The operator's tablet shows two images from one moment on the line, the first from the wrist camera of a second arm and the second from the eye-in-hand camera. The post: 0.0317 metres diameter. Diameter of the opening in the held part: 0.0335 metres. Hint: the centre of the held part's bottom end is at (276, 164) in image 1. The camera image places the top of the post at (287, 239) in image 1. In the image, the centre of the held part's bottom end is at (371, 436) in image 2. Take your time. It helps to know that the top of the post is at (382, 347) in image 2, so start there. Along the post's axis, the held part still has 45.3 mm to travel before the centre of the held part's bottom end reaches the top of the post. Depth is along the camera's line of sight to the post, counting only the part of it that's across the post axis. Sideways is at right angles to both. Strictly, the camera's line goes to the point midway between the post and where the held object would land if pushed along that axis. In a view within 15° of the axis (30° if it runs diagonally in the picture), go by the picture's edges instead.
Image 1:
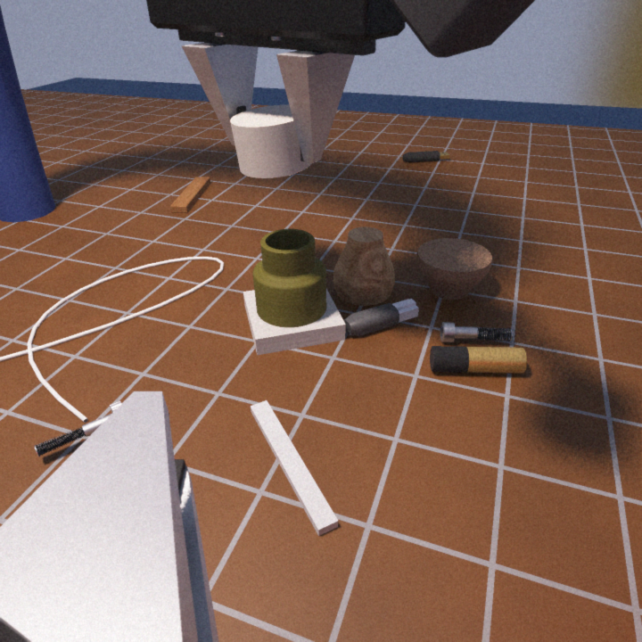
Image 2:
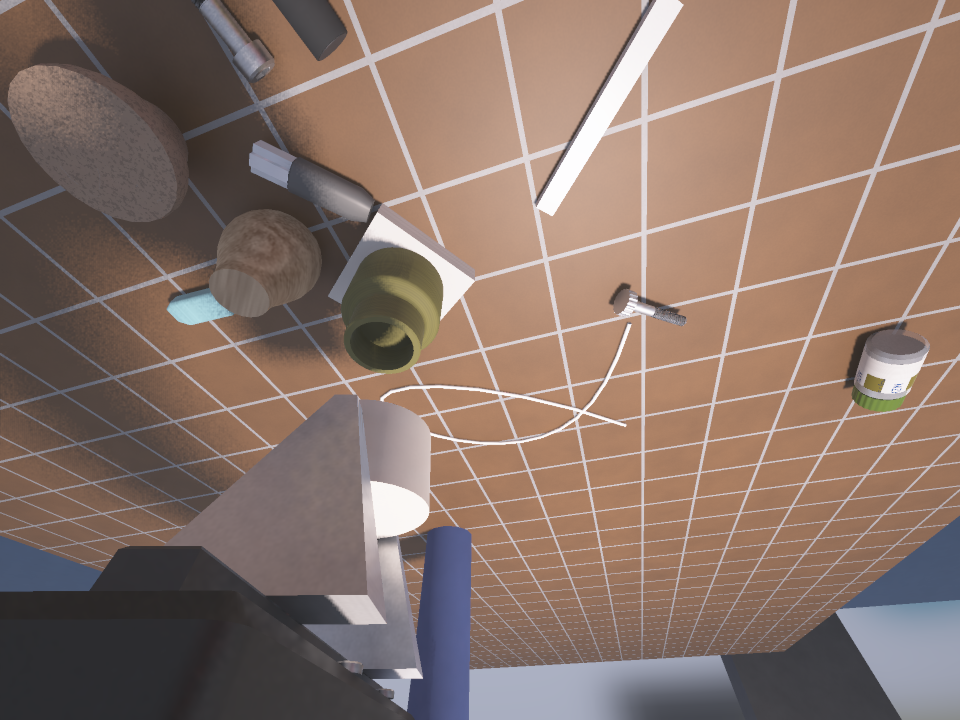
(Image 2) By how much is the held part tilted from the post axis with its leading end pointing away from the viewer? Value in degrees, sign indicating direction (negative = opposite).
-1
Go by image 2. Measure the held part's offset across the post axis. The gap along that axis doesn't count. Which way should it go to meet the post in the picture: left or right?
Left
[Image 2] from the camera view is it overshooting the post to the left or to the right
to the right
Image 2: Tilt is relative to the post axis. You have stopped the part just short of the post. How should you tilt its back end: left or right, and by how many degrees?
Left, 5°
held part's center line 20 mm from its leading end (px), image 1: (270, 125)
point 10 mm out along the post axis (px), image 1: (286, 223)
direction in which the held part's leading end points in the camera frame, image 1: [0.10, 0.81, 0.58]
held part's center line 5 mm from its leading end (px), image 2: (369, 450)
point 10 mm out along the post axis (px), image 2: (377, 363)
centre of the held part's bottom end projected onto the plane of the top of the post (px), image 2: (394, 347)
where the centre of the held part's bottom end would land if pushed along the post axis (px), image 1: (281, 243)
